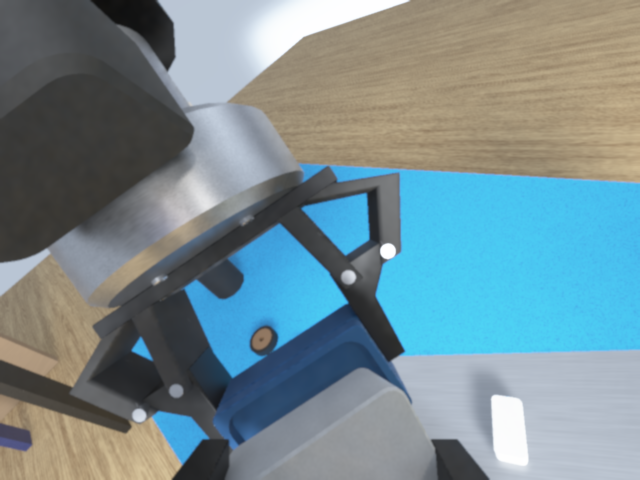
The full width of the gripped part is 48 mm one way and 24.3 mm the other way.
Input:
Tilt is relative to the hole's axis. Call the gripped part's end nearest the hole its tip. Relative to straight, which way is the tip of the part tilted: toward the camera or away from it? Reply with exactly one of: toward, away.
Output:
away
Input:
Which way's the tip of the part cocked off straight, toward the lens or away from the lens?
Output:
Away
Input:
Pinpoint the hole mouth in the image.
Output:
[313, 412]
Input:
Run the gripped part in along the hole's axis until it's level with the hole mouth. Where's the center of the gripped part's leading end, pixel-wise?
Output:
[317, 419]
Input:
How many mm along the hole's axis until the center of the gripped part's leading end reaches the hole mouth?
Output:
10.8 mm
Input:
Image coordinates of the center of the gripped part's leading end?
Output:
[318, 444]
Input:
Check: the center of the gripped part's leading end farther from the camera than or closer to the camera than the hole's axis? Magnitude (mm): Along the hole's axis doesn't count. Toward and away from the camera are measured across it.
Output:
farther, 2.3 mm
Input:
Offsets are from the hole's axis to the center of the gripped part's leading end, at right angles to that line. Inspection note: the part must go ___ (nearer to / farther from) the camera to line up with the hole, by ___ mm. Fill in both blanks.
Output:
Nearer to, 2.3 mm
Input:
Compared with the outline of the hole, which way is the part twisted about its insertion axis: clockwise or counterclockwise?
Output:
It's twisted clockwise.
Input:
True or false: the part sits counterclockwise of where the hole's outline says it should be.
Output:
False.
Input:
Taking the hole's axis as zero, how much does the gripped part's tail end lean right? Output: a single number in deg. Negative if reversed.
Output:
9.2
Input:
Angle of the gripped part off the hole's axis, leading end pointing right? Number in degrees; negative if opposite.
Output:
-9.2
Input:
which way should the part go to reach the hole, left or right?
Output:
left
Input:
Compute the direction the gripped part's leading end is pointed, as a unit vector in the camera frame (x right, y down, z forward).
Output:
[-0.18, 0.19, 0.97]
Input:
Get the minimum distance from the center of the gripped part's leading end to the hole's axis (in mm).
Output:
2.7 mm
